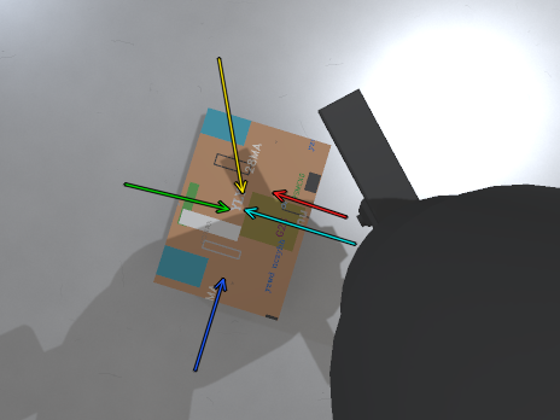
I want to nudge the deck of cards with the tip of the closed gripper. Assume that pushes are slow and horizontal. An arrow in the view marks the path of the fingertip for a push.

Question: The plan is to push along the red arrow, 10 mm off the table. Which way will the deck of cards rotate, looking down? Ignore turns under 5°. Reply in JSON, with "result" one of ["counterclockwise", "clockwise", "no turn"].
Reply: {"result": "counterclockwise"}
